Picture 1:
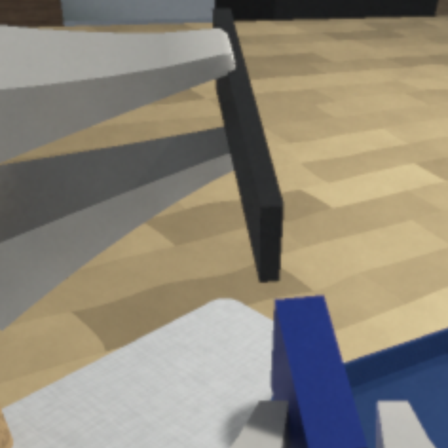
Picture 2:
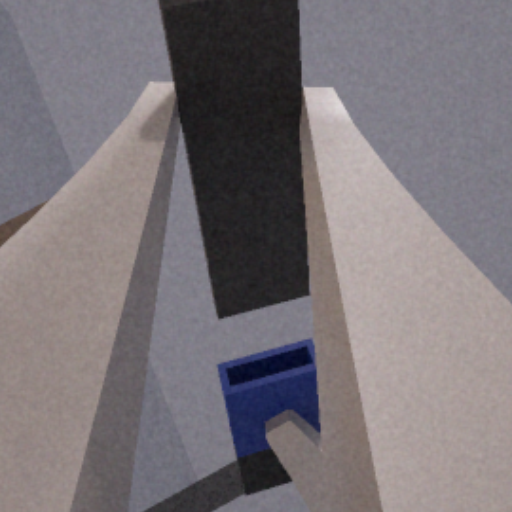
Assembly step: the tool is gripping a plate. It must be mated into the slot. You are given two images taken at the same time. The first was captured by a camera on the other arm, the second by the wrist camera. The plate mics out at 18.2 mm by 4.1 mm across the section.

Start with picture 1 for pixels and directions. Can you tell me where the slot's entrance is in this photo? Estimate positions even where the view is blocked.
(294, 343)

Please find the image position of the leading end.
(271, 247)

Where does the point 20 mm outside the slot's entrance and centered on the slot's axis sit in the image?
(274, 257)

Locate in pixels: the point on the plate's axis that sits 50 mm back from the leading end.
(231, 87)

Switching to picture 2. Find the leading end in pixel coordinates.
(261, 299)

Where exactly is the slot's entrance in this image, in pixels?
(269, 365)

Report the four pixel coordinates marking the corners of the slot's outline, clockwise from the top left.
(225, 368), (307, 345), (313, 363), (230, 386)

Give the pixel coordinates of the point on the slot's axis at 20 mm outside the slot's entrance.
(262, 307)

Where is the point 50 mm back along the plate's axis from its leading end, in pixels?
(237, 83)

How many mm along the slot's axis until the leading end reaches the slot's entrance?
22.6 mm

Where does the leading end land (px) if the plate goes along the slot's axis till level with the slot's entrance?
(269, 366)

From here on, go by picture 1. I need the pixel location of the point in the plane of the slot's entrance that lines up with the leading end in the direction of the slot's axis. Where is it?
(294, 343)

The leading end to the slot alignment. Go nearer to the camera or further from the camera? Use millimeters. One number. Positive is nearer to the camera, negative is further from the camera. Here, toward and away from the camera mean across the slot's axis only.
0.0

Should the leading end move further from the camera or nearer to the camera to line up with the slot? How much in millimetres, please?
0.0 mm

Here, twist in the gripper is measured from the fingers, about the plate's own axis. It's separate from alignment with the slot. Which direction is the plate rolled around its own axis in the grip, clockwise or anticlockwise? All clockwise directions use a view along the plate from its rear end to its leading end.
anticlockwise

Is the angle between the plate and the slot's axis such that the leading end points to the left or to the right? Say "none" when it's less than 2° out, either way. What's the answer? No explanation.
none

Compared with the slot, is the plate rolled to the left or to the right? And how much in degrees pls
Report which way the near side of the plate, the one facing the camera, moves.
0°

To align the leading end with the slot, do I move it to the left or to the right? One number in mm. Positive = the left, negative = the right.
-0.1

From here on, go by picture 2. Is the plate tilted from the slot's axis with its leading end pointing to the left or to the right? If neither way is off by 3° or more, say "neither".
neither
